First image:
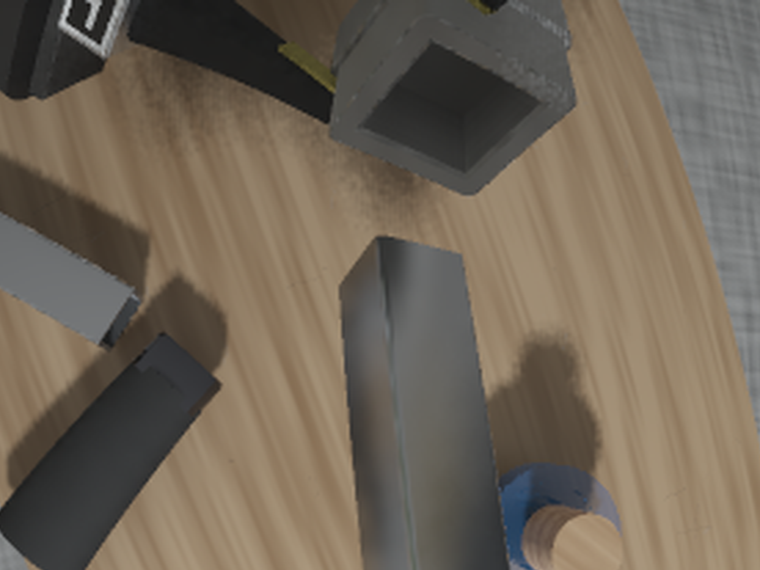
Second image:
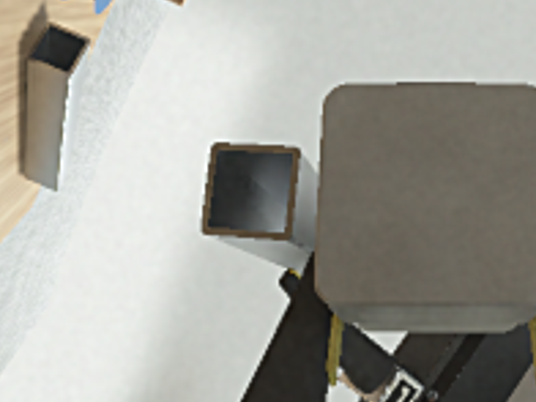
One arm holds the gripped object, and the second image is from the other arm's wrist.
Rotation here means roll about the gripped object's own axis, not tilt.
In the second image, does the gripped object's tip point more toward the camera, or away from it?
Toward

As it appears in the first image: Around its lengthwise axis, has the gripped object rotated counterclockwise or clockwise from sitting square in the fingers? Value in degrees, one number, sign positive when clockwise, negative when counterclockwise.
31

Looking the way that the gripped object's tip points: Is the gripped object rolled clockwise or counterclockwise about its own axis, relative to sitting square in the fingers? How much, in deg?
Clockwise, 31°

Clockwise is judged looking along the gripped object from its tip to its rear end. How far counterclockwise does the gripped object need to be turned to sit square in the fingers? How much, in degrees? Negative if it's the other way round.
-31

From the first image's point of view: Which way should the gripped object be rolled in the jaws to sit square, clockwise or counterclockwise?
Counterclockwise
